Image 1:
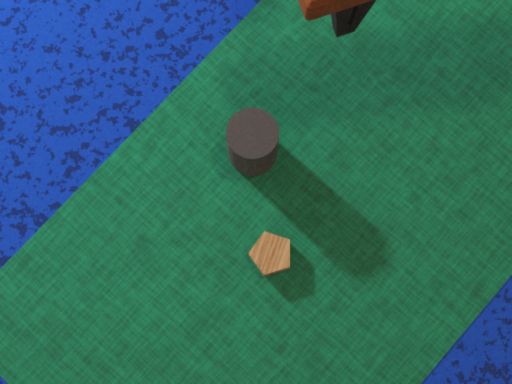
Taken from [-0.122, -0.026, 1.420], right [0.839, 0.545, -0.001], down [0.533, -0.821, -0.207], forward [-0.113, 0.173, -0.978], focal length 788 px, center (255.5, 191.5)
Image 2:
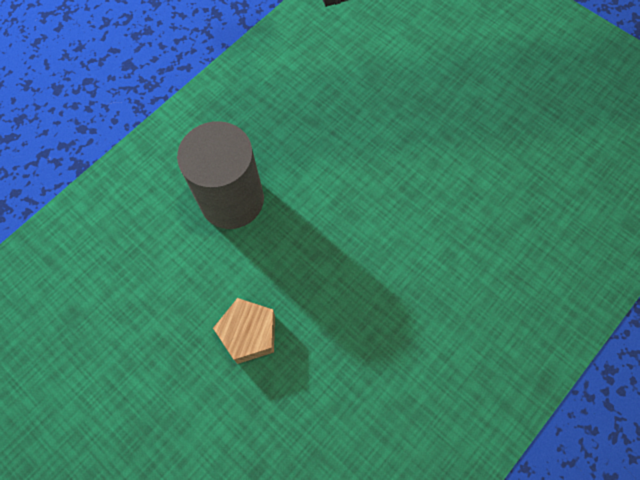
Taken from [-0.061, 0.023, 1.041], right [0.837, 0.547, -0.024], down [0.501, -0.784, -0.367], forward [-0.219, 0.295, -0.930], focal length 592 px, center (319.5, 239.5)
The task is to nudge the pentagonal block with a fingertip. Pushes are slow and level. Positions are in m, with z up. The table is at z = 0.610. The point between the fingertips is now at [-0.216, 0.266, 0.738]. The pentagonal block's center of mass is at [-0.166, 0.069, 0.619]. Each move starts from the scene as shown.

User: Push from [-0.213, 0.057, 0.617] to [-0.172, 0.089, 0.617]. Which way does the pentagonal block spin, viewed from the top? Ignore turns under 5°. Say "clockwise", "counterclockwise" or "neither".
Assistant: clockwise

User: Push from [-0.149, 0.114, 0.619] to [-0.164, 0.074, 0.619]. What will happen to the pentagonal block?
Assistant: It slides along with almost no turn.

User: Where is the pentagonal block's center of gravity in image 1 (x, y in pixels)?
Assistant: [271, 254]

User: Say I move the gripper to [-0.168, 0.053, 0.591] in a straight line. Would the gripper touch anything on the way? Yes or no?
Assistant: Yes

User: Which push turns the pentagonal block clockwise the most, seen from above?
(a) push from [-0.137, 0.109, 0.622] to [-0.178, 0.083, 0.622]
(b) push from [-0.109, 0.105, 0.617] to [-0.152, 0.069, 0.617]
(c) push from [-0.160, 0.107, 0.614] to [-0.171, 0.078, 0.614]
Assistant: (b)

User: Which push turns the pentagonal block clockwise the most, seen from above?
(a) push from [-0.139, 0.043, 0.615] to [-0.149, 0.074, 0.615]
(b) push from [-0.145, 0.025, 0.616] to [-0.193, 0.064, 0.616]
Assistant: (b)
